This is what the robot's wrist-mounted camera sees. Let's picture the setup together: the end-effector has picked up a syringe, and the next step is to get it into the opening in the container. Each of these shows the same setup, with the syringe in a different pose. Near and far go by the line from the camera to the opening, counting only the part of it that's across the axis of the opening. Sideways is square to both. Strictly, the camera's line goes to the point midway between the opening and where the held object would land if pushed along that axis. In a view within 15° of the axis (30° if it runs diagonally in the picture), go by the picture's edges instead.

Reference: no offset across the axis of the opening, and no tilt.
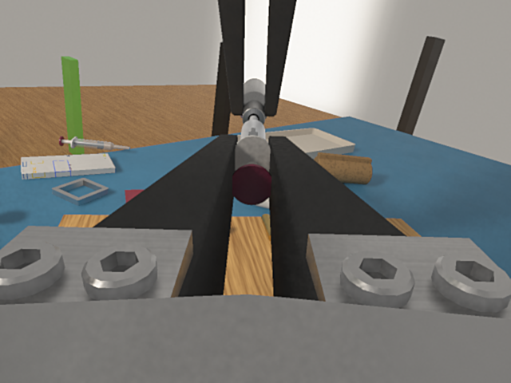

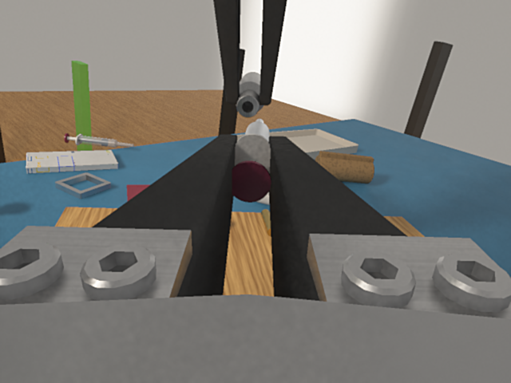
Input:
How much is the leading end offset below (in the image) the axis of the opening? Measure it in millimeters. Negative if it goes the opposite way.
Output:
6.8
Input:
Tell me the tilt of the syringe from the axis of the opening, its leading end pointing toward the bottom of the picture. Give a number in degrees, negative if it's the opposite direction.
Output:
1
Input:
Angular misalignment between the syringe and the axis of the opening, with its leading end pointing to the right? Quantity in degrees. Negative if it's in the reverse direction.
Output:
1

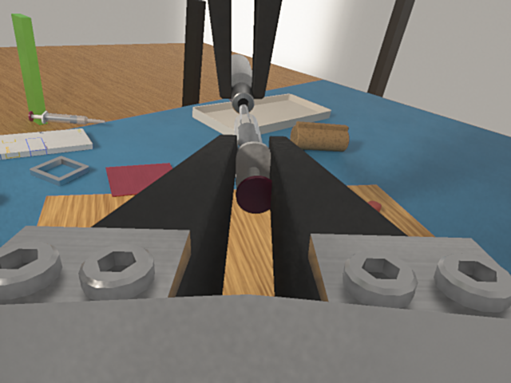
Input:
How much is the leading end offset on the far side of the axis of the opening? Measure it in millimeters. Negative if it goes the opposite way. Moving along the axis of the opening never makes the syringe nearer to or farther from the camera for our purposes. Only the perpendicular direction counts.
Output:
0.3
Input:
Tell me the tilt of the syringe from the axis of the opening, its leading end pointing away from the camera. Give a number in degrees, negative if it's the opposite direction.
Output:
0
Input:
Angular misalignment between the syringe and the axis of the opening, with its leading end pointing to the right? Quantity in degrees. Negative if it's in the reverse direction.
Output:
0

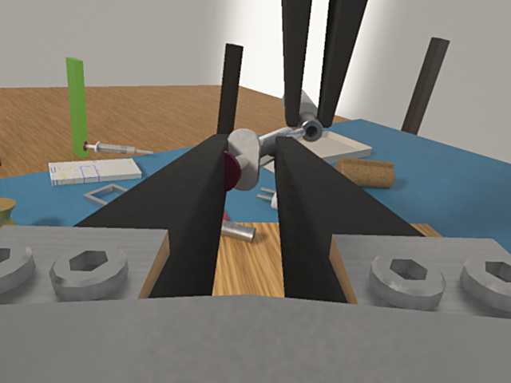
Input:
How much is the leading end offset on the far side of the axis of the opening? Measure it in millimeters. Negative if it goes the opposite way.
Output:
-3.0
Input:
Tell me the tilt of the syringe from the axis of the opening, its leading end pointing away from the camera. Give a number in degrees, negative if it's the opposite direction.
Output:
17
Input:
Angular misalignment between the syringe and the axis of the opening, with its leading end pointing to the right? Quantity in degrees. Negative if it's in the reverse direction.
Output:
18

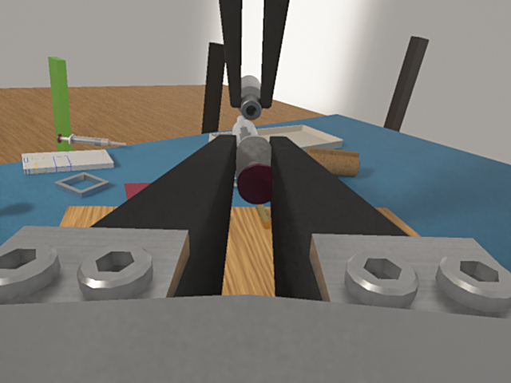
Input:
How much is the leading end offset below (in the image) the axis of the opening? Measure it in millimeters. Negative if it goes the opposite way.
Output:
-0.1
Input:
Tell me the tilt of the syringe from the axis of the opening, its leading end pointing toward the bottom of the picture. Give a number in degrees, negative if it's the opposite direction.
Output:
0
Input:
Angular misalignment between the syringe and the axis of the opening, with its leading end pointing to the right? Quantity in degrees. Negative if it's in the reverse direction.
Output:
-4

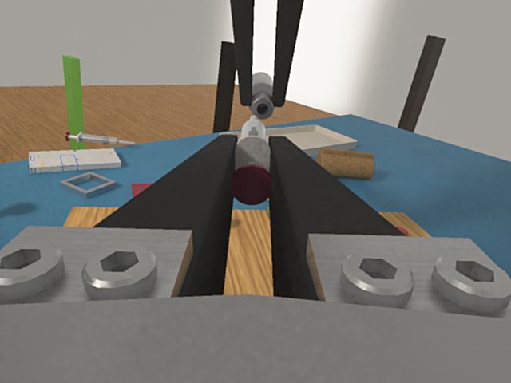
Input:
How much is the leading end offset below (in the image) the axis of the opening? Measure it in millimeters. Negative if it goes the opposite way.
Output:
3.5
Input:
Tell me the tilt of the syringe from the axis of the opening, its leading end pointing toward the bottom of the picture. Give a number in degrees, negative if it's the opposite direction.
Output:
0
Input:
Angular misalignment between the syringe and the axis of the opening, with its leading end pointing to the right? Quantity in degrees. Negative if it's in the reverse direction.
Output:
0

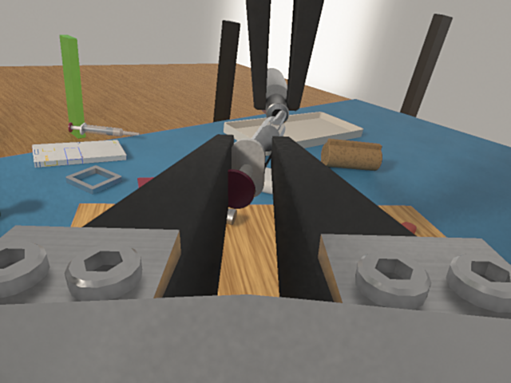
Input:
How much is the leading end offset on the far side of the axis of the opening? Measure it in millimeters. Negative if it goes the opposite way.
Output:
0.0
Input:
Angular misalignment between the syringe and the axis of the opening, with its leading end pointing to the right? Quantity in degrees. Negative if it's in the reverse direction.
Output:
13

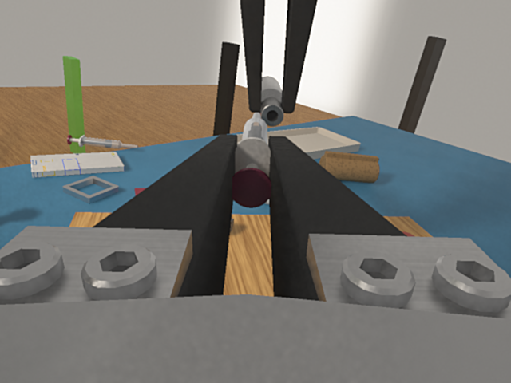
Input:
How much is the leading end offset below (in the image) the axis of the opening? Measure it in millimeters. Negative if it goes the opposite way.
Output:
-0.3
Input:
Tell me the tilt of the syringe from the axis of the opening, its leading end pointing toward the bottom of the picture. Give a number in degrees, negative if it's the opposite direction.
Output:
-2
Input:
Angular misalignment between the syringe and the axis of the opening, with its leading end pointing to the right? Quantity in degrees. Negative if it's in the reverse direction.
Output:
1
